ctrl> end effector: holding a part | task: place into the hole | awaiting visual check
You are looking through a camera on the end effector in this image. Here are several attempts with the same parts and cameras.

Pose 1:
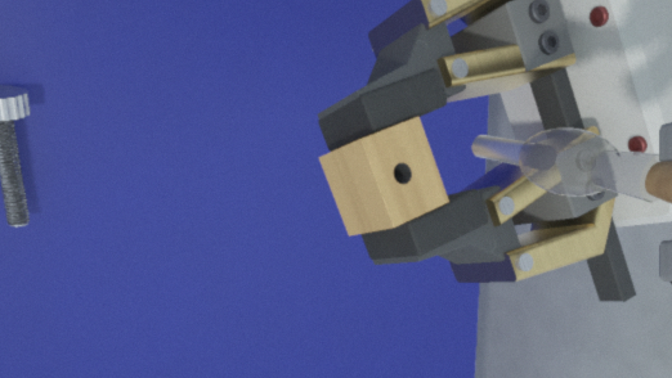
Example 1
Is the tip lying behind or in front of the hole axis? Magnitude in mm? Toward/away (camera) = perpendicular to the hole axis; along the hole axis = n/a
behind, 4 mm

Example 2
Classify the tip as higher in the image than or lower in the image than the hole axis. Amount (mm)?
higher, 1 mm
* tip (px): (480, 145)

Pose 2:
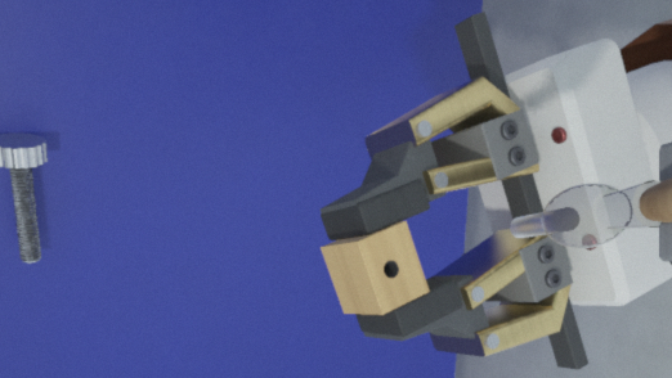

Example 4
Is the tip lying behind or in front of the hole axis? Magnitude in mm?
behind, 1 mm

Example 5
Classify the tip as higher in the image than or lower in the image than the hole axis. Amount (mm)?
higher, 7 mm
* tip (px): (519, 227)

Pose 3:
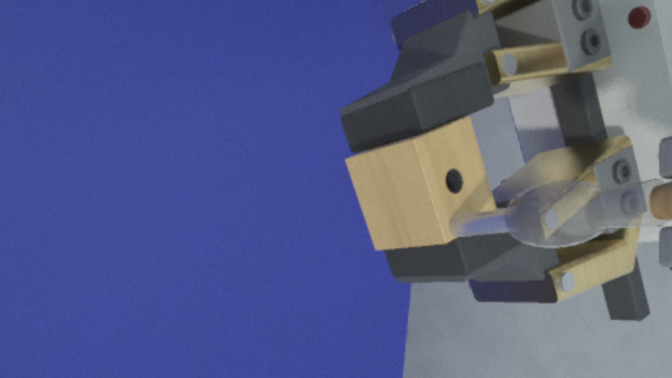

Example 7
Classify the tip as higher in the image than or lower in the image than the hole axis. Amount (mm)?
lower, 9 mm
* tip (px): (456, 225)

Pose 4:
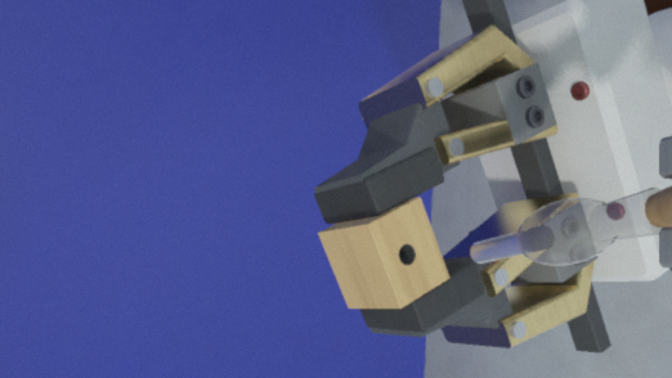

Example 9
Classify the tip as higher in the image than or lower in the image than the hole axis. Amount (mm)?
lower, 1 mm
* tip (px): (478, 253)

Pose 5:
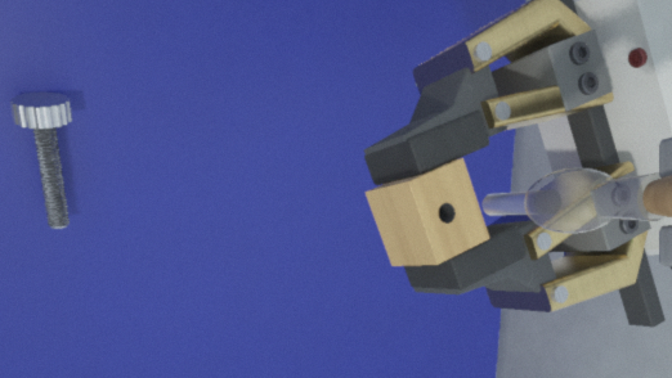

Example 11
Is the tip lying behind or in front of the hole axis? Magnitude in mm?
in front, 6 mm
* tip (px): (490, 204)

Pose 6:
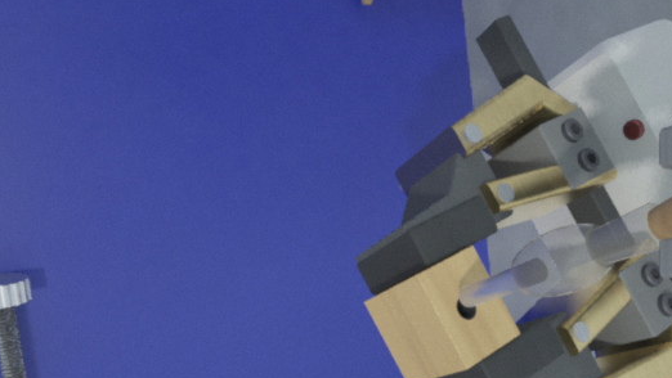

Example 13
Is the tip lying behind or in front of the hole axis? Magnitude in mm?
in front, 2 mm

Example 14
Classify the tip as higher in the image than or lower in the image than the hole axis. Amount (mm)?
higher, 2 mm
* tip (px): (466, 297)

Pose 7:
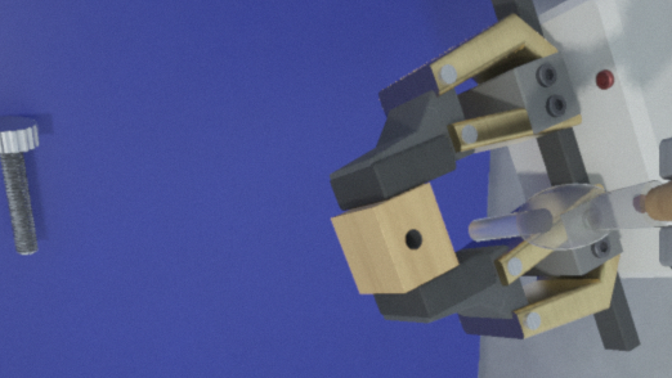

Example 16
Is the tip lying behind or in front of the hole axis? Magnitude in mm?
0 mm

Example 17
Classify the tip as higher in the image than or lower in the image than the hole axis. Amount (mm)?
0 mm
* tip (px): (476, 230)

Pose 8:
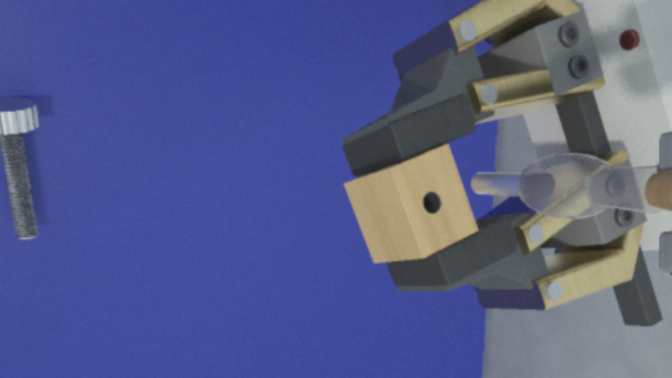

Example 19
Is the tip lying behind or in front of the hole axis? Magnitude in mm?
behind, 1 mm

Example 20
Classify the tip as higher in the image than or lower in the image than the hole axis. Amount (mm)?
higher, 2 mm
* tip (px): (479, 182)
